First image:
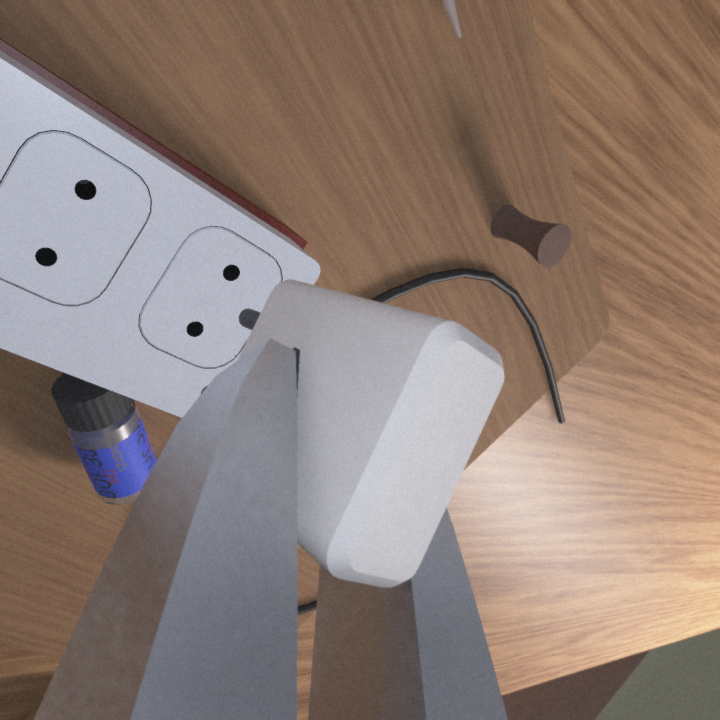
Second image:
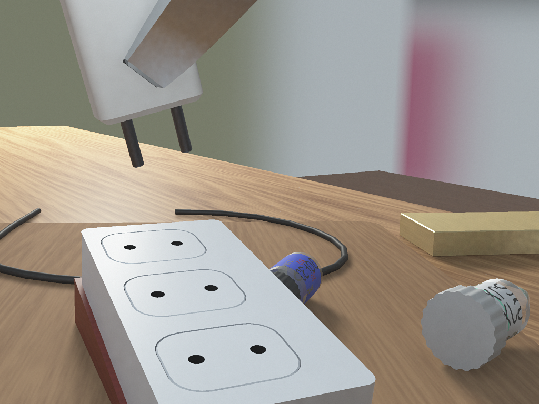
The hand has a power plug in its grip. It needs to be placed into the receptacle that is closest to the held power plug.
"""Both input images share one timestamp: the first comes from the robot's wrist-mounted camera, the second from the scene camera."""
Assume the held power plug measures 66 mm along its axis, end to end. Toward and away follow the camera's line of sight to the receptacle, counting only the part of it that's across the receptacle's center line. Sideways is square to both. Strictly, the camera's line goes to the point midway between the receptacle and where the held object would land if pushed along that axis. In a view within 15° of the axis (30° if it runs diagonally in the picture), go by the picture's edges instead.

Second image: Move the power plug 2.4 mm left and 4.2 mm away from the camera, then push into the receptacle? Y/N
No. Tilt the power plug's back end 16 deg right, pivoting on its tip. Then make that move, and slide it straight in.
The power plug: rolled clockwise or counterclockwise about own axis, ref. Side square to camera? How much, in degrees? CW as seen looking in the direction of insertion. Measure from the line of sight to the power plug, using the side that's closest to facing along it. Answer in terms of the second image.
Counterclockwise, 12 deg
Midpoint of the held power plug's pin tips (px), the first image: [227, 355]
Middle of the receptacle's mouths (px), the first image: [213, 301]
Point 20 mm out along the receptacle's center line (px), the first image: [230, 329]
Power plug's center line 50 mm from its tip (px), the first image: [361, 426]
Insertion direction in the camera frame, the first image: [-0.40, -0.43, 0.81]
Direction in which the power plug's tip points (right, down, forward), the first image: [-0.59, -0.23, 0.77]
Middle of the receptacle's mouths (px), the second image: [153, 245]
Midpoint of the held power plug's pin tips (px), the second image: [163, 158]
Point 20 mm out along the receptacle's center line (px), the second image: [155, 197]
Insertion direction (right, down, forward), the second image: [-0.09, 0.95, 0.32]
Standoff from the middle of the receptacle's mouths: 36.8 mm
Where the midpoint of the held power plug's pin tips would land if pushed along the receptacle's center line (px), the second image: [159, 249]
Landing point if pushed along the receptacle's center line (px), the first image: [196, 297]
